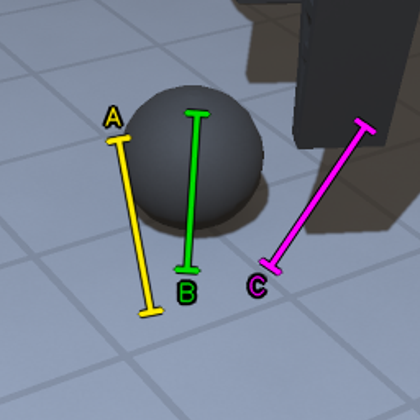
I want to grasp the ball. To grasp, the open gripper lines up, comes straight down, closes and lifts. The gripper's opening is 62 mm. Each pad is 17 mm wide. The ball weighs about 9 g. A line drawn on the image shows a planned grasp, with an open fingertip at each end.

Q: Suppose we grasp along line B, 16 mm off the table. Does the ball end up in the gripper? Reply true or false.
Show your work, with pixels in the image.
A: Open fingertips: (197, 113) and (187, 270)
Way in: clear.
The fingers overlap it by 15 mm from their tips.
Width at the pads: 29 mm
Once gripped, the pads press on it about 5° from head-on.
Weight: about 9 g
Center of mass: (191, 157), 1 mm horizontally from the middle of where it's gripped
The pads can hold that.
Answer: true
